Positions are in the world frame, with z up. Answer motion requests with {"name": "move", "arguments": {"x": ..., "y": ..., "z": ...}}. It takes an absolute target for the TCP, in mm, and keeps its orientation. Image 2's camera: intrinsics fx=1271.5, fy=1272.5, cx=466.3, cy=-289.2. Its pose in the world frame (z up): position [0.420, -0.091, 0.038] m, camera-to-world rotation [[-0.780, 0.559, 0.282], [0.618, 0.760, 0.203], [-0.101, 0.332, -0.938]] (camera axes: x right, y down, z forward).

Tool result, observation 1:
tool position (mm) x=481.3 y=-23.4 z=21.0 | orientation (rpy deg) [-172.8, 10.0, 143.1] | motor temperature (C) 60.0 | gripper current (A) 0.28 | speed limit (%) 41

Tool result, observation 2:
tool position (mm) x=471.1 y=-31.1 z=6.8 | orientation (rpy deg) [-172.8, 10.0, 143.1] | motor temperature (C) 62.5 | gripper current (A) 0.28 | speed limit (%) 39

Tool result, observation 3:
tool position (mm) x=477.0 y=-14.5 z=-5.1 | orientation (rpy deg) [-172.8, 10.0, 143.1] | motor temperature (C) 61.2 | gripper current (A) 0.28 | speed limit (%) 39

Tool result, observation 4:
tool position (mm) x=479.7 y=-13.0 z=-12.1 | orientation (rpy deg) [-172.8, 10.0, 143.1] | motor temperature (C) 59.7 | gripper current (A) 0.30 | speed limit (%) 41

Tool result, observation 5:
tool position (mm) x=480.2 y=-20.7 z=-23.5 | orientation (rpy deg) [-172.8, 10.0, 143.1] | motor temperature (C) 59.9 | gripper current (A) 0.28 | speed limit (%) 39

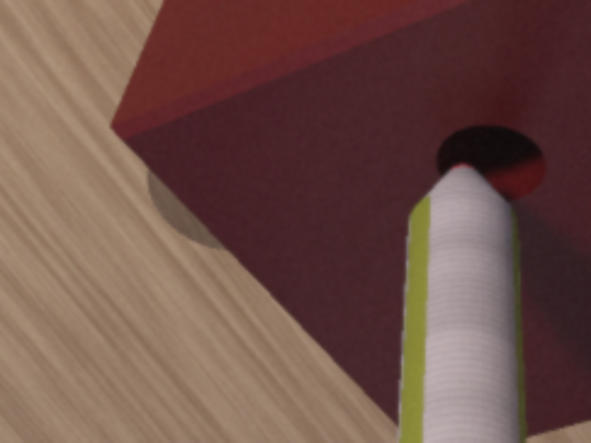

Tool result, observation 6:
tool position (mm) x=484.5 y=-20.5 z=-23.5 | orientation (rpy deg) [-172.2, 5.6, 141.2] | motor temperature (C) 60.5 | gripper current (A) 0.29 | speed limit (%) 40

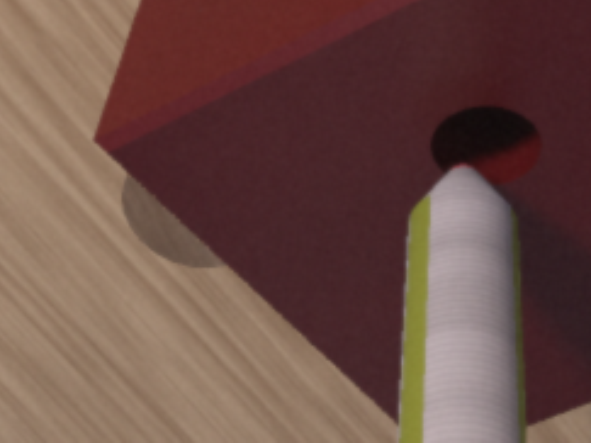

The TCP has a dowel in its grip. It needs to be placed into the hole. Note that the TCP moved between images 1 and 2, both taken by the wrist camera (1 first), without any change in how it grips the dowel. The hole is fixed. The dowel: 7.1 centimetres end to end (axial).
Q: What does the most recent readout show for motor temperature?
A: 60.5 C

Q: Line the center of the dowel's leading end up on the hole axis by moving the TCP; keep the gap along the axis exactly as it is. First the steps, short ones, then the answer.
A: Now at x=484.5 y=-20.5 z=-23.5
Move by x=-3.4 y=-0.6 z=0.2
x: 484.5 - 3.4 = 481.1
y: -20.5 - 0.6 = -21.1
z: -23.5 + 0.2 = -23.3
Answer: {"name": "move", "arguments": {"x": 481.1, "y": -21.1, "z": -23.3}}

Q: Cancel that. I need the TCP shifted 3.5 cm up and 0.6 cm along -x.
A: {"name": "move", "arguments": {"x": 478.5, "y": -20.5, "z": 11.5}}
